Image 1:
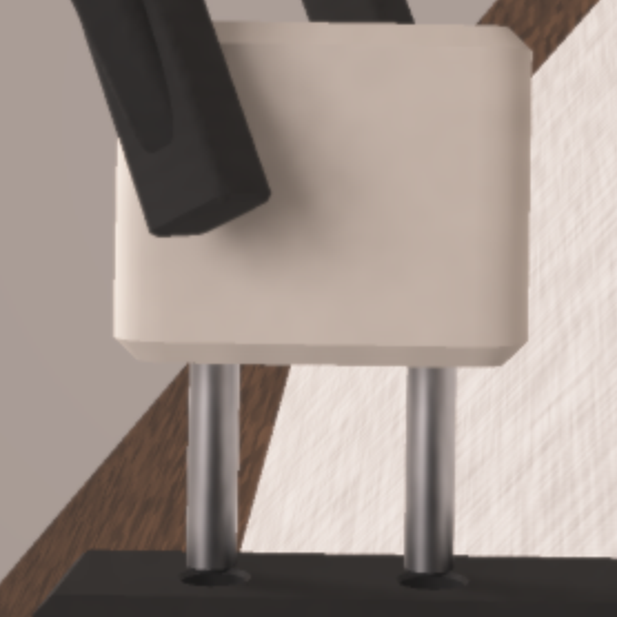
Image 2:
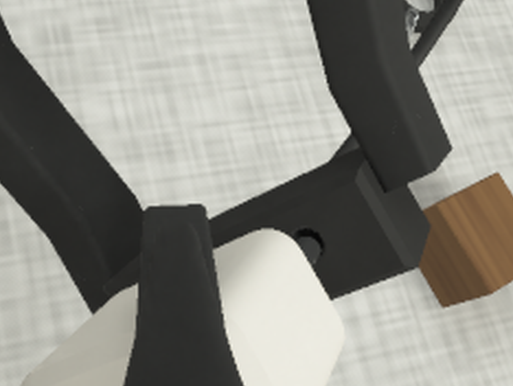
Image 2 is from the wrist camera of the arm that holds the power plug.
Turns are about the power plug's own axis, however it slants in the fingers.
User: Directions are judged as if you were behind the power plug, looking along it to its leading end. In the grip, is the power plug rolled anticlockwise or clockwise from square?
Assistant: anticlockwise
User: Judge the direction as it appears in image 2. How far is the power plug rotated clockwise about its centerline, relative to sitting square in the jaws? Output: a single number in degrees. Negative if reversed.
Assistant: -30
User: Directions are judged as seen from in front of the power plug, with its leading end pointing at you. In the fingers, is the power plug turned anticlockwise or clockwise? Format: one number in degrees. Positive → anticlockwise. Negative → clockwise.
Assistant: -30
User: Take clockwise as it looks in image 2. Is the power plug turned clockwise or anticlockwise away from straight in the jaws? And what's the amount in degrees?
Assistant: 30 degrees anticlockwise
